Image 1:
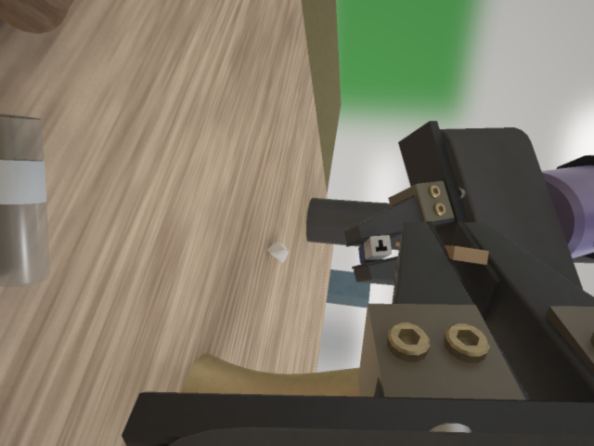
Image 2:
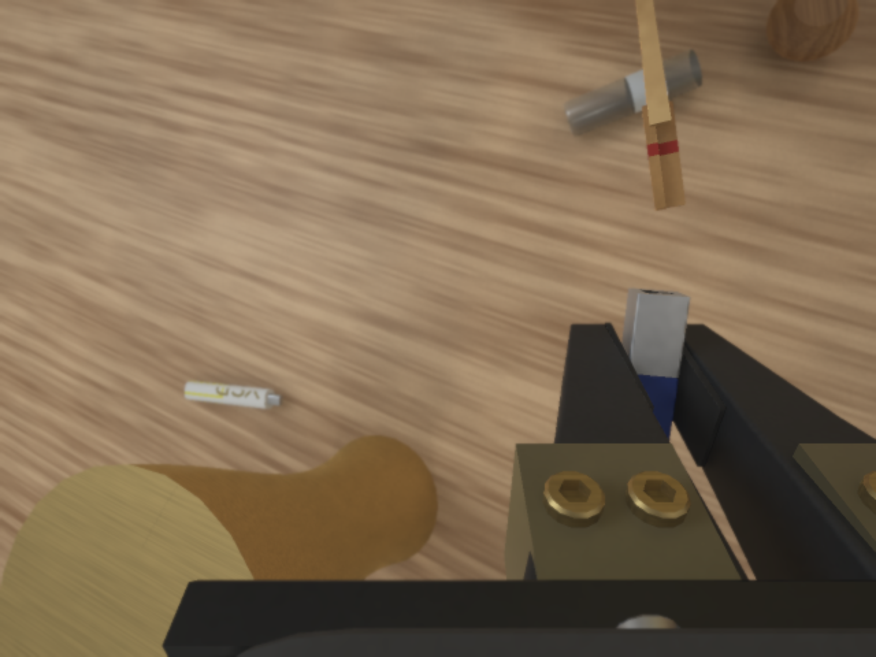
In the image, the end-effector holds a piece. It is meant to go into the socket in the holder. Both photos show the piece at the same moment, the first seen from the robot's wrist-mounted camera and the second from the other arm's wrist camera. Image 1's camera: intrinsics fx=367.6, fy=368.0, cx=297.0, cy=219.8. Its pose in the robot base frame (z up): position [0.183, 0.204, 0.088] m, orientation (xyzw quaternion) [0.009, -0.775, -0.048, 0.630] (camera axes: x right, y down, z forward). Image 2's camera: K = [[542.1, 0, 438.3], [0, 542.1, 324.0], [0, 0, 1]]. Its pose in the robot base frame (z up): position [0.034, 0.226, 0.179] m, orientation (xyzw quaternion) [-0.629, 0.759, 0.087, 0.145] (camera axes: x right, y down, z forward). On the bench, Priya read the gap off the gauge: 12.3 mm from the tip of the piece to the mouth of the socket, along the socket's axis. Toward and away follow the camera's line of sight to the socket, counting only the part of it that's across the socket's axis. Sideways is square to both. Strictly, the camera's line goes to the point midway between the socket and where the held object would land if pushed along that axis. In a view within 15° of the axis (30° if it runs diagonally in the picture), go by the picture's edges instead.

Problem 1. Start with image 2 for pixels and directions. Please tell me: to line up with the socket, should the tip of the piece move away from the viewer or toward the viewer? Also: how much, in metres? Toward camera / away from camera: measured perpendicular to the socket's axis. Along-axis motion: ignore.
away, 0.004 m

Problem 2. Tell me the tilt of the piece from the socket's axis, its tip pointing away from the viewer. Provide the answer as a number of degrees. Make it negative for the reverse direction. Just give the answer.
-1

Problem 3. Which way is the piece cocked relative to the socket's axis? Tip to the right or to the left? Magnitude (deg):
right, 14 degrees

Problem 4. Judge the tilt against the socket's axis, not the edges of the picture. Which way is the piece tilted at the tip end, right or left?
Right

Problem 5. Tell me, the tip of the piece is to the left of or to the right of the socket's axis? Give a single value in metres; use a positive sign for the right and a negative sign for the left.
0.000

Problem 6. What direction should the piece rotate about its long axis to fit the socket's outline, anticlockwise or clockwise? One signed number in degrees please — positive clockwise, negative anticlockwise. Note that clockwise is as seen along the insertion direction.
-12
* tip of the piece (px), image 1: (402, 241)
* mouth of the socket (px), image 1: (381, 245)
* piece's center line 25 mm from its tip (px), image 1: (425, 245)
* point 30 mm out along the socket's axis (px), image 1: (406, 227)
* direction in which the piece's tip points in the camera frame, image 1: [0.03, 0.00, 1.00]
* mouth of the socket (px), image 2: (658, 292)
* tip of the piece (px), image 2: (670, 207)
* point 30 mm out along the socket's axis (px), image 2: (686, 80)
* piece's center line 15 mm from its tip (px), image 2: (656, 98)
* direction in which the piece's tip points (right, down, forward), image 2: [0.16, 0.98, 0.07]
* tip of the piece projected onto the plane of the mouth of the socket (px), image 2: (658, 295)
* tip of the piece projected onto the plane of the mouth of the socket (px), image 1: (391, 247)

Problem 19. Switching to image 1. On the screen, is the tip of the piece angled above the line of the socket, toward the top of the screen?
Yes

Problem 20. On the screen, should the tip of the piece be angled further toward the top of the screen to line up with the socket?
No
